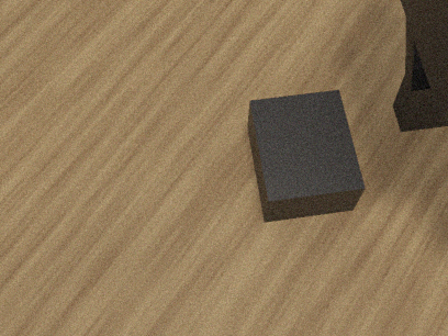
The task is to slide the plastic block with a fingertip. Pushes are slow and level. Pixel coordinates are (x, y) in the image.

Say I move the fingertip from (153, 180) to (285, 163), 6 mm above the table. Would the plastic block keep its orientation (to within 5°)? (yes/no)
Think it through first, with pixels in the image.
In the image, it goes mostly right.
The center of mass is at (301, 155). Projected to the push's height, it's at (300, 161).
The push's line passes through the center of mass.
Pushing right, through the center of mass, slides it with almost no turn.
Answer: yes
